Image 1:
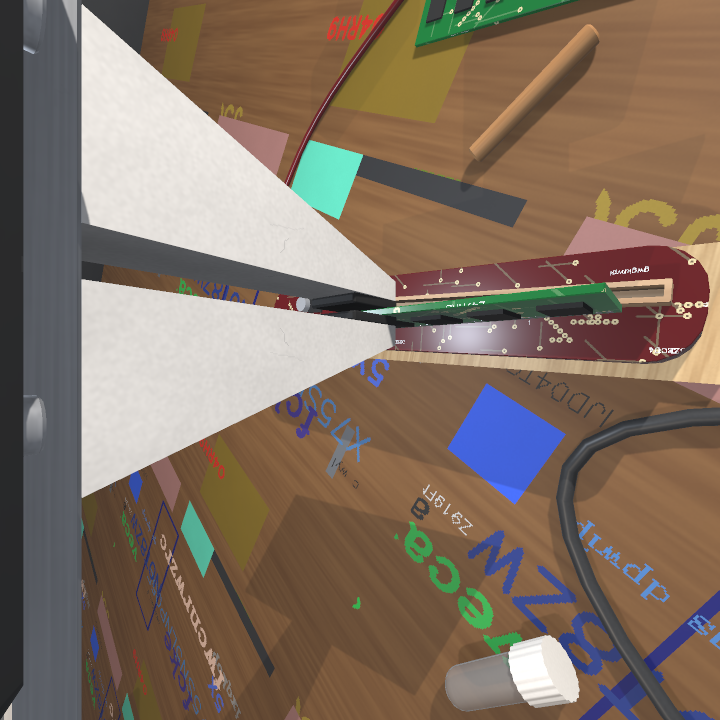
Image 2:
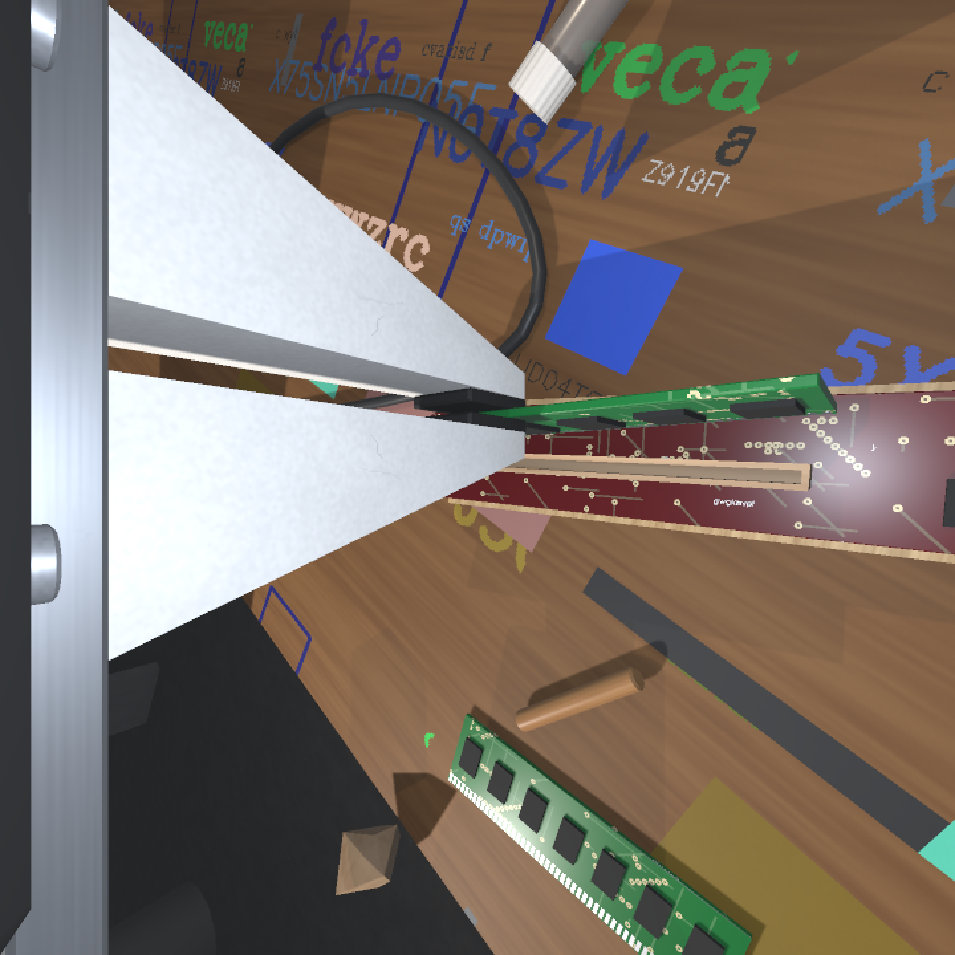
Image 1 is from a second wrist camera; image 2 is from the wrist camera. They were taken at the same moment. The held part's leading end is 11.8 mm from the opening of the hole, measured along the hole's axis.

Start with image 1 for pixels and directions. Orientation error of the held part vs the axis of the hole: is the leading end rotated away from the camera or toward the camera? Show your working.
If it were straight, the held part would be seen about 33° from end-on
It's seen about 30° from end-on
Its back end leans 33 - 30 = 3° toward the camera, so its leading end points away from the camera
=> Away
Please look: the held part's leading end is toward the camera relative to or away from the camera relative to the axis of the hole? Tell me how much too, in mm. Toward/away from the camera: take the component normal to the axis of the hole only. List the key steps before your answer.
Image 1: leading end at (421, 324), hole at (458, 300)
Image 2: leading end at (565, 429), hole at (564, 465)
Let g be the gap along the axis, d the offset away from image 1's camera, and s the offset downward in image 1
s ≈ 9.5 mm
In image 1 it looks 8.0 mm out along the axis: 0.47 g + 0.88 d - 0.07 s = 8.0
In image 2 it looks 0.0 mm out along the axis: 0.45 g - 0.86 d - 0.23 s = 0.0
Solving: g = 11.7 mm, d = 3.6 mm
=> Away, 3.6 mm
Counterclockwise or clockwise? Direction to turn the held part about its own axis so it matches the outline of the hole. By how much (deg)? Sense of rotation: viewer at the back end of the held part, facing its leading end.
Clockwise, 4°
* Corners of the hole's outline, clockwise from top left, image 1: (347, 303), (655, 284), (654, 296), (347, 309)
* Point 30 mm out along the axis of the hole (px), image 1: (404, 284)
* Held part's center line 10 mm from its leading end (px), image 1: (403, 321)
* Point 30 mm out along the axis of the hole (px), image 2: (498, 464)
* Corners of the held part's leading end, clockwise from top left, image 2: (420, 437), (817, 405), (817, 414), (420, 443)
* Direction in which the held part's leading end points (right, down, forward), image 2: [0.64, 0.00, 0.76]
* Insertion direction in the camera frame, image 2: [0.61, -0.02, 0.79]
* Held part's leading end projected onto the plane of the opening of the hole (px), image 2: (587, 432)
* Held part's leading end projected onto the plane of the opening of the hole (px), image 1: (440, 327)
